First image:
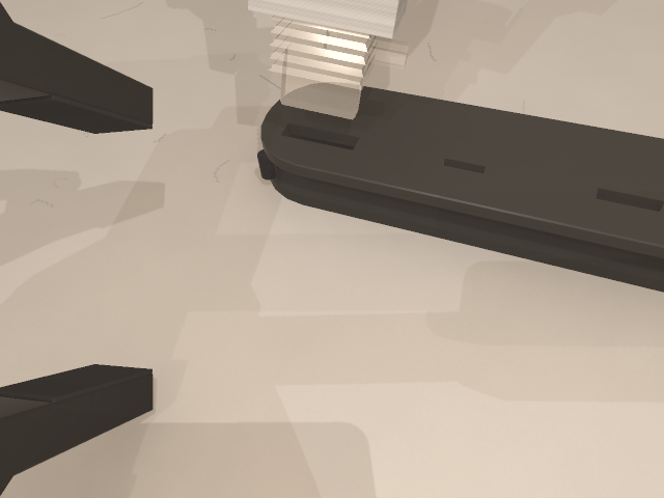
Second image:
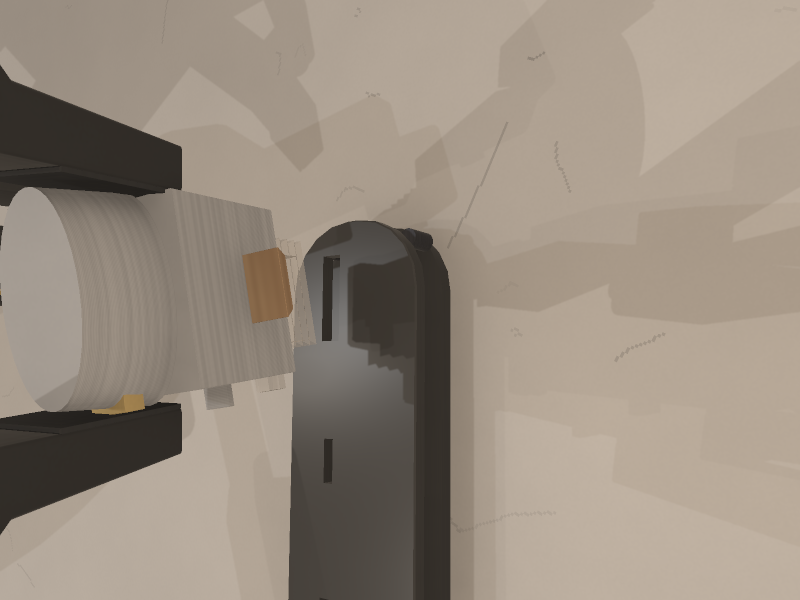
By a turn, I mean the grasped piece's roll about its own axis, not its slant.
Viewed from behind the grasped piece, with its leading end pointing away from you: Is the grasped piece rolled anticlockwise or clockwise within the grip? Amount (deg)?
9.9° anticlockwise
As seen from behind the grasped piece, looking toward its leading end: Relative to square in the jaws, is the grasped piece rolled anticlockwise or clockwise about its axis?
anticlockwise
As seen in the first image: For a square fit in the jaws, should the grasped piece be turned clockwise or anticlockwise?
clockwise
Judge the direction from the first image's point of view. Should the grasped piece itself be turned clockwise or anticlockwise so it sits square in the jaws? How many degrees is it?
9.9° clockwise
